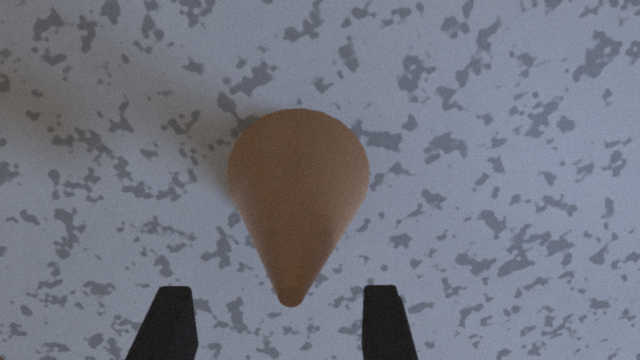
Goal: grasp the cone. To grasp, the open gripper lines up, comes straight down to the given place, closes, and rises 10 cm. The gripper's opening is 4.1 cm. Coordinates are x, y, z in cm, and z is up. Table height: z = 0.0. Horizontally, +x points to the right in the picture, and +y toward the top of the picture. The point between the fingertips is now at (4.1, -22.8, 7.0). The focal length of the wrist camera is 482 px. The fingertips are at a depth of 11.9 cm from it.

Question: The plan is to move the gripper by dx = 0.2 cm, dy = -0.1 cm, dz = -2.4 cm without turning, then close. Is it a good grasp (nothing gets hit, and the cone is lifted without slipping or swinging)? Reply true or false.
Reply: true

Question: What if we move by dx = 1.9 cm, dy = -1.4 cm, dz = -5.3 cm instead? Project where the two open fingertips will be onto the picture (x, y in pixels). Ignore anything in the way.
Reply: (285, 248) and (400, 248)

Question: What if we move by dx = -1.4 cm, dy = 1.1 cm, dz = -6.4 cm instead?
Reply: (192, 172) and (307, 172)

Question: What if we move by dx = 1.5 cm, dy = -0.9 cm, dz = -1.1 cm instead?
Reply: (261, 315) and (409, 314)

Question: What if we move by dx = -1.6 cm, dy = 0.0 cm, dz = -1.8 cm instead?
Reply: (153, 274) and (300, 273)

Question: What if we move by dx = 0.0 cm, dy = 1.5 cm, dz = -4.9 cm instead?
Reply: (224, 180) and (349, 179)

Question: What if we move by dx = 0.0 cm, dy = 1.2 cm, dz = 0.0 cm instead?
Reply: (190, 274) and (363, 273)

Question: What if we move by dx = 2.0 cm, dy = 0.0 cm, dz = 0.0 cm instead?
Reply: (277, 315) and (443, 314)
